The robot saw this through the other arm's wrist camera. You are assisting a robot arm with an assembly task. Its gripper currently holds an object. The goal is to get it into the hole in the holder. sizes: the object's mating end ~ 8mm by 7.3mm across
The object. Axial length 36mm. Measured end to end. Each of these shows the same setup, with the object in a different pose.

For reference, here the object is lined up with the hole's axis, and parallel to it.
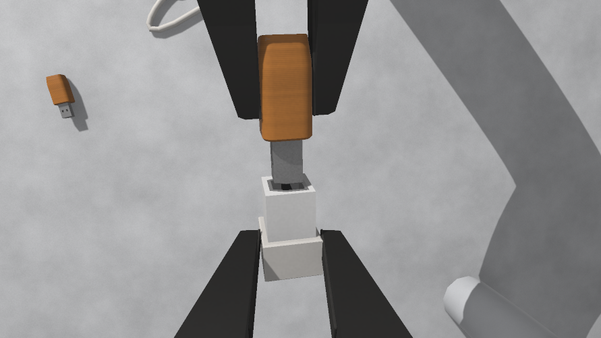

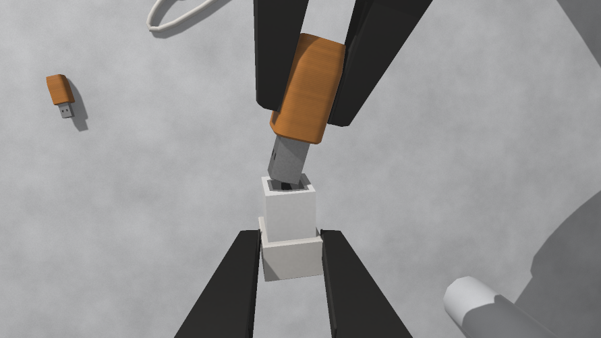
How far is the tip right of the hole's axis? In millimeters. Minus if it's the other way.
-1.3

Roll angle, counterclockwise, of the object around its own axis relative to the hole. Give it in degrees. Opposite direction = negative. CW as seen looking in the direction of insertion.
2

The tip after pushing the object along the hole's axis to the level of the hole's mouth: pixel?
(282, 183)

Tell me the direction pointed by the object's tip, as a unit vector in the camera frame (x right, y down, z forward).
[-0.26, 0.93, 0.26]

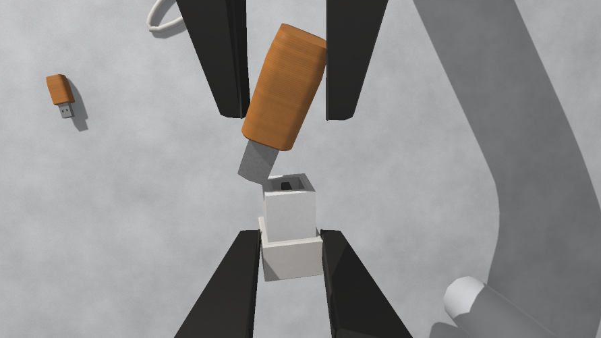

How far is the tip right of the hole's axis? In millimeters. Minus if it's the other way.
-8.7

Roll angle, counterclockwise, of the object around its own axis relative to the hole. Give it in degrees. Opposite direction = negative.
-9

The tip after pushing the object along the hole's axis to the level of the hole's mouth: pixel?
(253, 188)

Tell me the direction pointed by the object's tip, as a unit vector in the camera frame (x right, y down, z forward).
[-0.35, 0.81, 0.47]

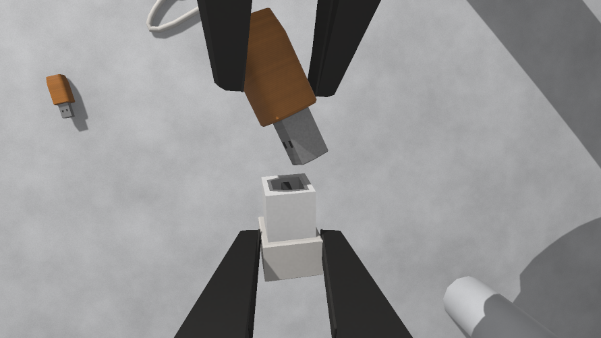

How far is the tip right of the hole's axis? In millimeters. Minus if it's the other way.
6.0

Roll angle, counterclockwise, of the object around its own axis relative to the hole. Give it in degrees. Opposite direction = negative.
20

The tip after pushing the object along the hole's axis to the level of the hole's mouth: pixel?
(309, 187)

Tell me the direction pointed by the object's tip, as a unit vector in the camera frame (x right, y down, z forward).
[0.43, 0.89, 0.14]

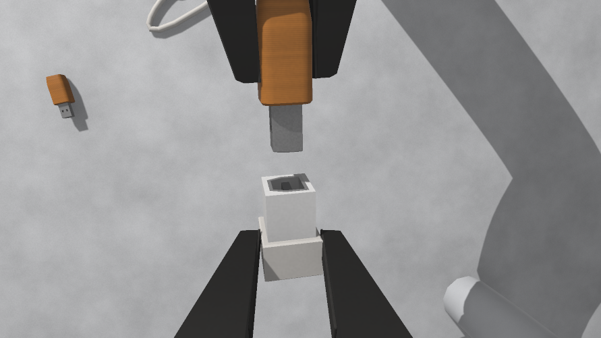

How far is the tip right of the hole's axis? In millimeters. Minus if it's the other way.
0.1

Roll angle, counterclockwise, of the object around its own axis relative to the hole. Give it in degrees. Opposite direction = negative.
0

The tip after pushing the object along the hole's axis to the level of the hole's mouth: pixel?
(287, 183)

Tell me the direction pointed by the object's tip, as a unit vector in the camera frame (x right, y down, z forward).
[0.03, 0.95, 0.30]

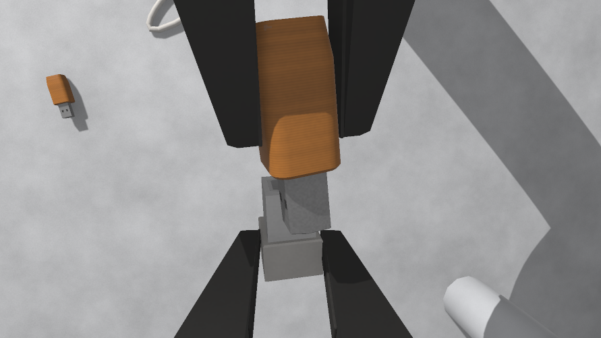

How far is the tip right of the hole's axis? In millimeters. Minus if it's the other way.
3.8

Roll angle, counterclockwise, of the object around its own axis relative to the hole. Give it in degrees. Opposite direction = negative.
7

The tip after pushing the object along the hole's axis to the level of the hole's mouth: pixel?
(305, 233)

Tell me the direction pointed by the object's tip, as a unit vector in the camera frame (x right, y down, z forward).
[0.12, 0.95, 0.30]
